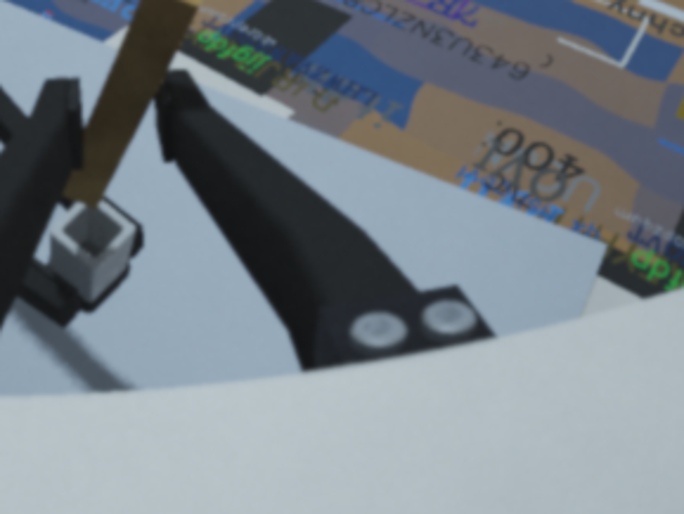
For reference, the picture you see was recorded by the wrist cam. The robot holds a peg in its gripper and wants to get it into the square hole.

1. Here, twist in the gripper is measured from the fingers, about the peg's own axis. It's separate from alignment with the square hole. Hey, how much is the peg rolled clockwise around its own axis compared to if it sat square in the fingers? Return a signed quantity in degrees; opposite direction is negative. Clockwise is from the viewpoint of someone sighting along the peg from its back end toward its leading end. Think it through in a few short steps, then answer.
Across its leading end, its midline runs from (62, 176) to (102, 193)
Square in the fingers, that would run from (61, 182) to (103, 187)
So it's rolled about 20° clockwise
Answer: +20

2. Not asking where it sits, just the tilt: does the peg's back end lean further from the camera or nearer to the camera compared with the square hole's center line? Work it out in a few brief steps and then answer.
Leading end at (82, 185)
50 mm back along its center line: (142, 58)
If it were straight, that would be at (94, 74)
The difference has a component of 25.3 px further from the camera
At about 3.79 px/mm, that's 25.3 / 3.79 = 6.7 mm
Its back end leans asin(6.7 / 50) = 8° that way, so its leading end points nearer to the camera
Answer: Further

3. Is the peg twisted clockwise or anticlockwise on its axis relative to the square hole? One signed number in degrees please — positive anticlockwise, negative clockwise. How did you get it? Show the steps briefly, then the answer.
Across its leading end, its midline runs from (62, 176) to (102, 193)
Matched to the square hole, that would run from (67, 171) to (98, 199)
So it's rolled about 23° anticlockwise
Answer: +23

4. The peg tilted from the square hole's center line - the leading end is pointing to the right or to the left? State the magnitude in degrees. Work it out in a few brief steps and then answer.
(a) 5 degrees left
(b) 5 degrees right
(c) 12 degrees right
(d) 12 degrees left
Leading end at (82, 185)
50 mm back along its center line: (142, 58)
If it were straight, that would be at (94, 74)
The difference has a component of 47.0 px to the right
At about 4.71 px/mm, that's 47.0 / 4.71 = 10.0 mm
Its back end leans asin(10.0 / 50) = 12° that way, so its leading end points to the left
Answer: d

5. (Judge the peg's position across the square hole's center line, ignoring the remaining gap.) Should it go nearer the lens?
Yes

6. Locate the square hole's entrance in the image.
(92, 229)

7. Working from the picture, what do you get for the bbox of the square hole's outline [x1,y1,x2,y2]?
[60, 200, 125, 259]

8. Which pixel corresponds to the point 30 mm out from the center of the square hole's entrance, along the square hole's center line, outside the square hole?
(99, 179)

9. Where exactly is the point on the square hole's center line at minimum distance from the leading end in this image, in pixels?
(97, 197)

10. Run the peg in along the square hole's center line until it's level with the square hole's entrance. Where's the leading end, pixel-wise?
(79, 218)
